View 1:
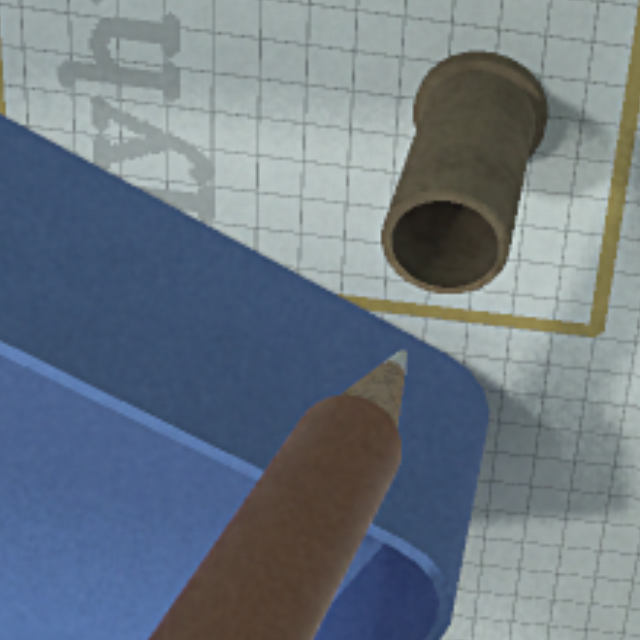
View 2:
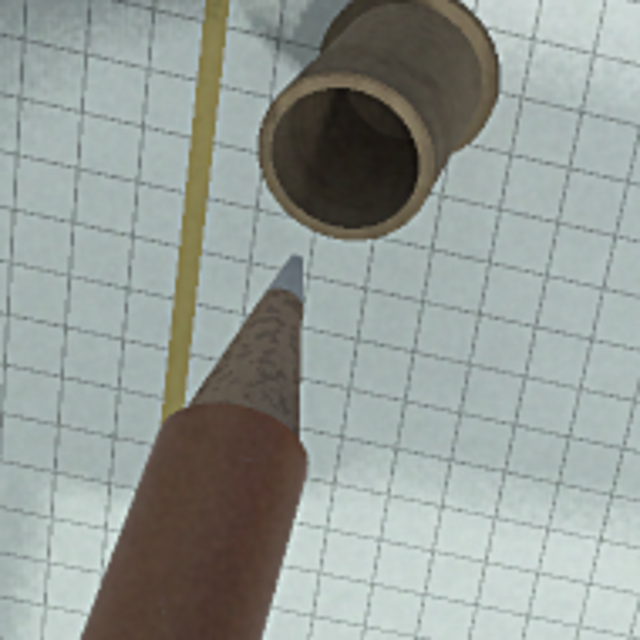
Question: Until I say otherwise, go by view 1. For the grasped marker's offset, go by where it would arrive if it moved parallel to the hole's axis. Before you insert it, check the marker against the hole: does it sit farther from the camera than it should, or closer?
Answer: Closer
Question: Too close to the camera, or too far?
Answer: Too close.
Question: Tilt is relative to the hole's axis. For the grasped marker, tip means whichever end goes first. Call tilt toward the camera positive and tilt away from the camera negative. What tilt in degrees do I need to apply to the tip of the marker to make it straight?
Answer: +17.7°
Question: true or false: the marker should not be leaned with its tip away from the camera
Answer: true
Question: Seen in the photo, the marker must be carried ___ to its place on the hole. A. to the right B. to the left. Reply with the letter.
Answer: A
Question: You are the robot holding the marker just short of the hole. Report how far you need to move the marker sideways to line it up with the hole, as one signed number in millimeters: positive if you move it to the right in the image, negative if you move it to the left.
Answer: +1.7 mm
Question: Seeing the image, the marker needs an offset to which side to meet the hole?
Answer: The right
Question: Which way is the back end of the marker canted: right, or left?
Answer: It's canted left.
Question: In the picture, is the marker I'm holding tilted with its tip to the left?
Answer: No
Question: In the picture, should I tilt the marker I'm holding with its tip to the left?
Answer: Yes
